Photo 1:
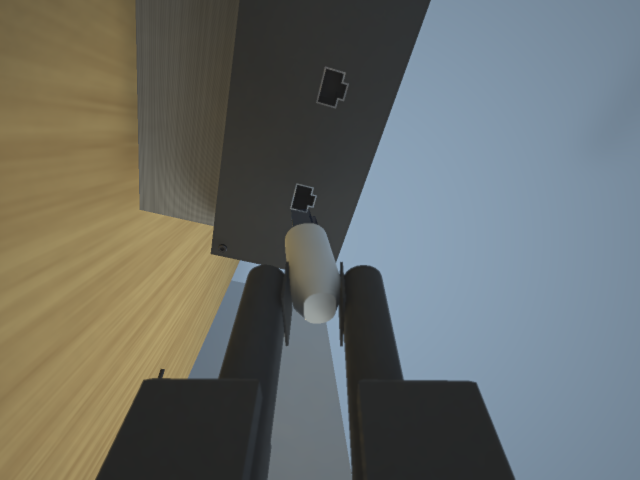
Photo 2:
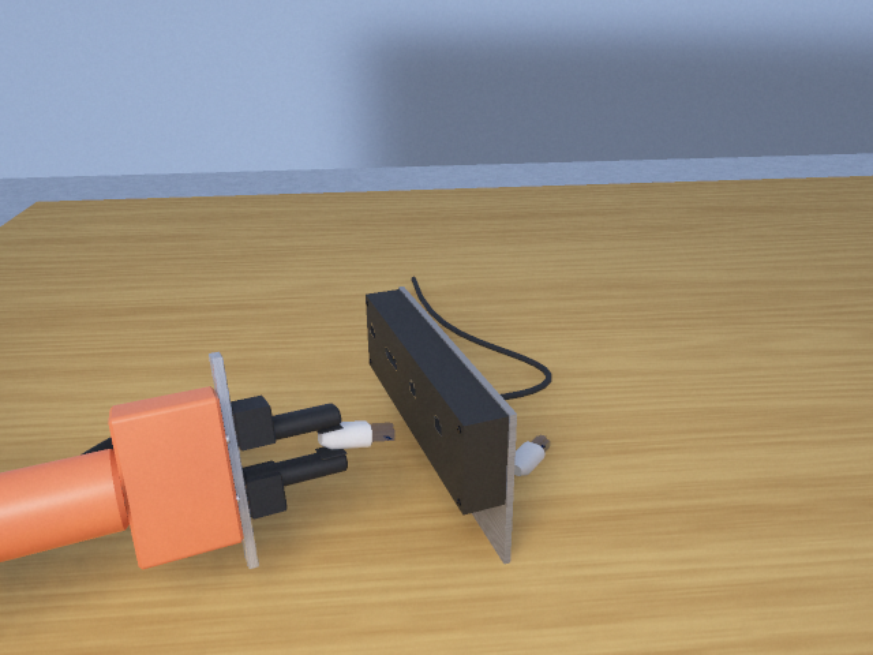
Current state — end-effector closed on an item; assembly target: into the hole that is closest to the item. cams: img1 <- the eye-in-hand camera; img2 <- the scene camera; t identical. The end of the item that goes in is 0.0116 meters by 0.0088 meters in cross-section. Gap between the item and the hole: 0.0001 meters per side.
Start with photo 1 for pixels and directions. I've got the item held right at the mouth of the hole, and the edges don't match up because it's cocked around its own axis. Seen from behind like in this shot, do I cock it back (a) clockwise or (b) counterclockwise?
a
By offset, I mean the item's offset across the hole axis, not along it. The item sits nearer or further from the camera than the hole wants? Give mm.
Nearer, 3.4 mm.
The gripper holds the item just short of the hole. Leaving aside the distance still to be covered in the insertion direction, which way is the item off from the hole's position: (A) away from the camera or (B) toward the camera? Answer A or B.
B
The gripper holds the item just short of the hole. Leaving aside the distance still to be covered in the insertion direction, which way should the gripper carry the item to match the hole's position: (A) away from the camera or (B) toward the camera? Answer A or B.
A
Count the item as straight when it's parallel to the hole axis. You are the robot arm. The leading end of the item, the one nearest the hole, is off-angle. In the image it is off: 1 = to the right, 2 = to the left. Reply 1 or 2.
2
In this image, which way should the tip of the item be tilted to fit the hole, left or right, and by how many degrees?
Right, 9.7 degrees
